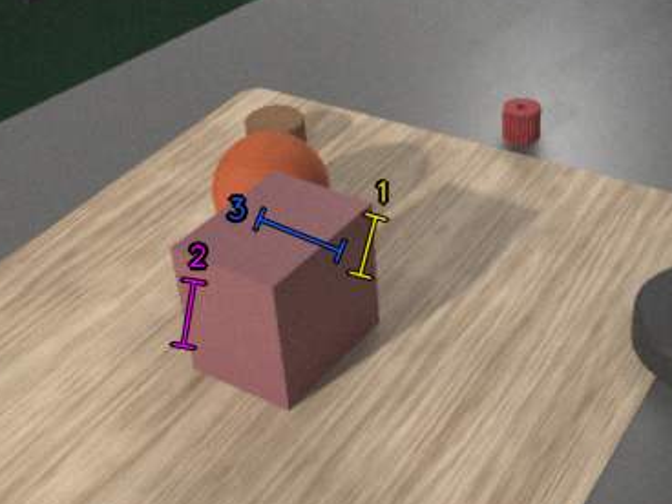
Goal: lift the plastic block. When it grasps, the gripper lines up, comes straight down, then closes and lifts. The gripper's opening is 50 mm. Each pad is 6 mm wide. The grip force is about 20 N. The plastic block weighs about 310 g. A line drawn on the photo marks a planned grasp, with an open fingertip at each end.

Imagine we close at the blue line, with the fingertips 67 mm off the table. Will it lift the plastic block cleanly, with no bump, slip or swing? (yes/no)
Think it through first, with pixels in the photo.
Open fingertips: (259, 219) and (340, 251)
Way in: a finger hits the plastic block at (257, 201).
Answer: no
